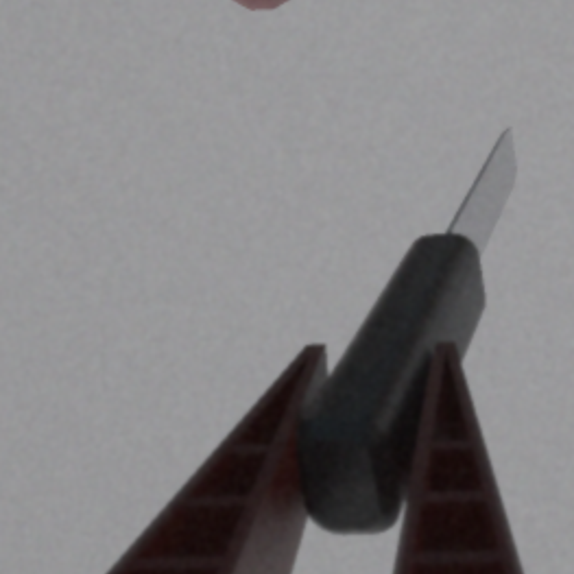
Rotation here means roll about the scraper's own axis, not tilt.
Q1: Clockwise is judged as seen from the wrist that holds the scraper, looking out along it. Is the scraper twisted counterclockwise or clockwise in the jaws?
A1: counterclockwise
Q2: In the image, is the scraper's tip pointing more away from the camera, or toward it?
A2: away
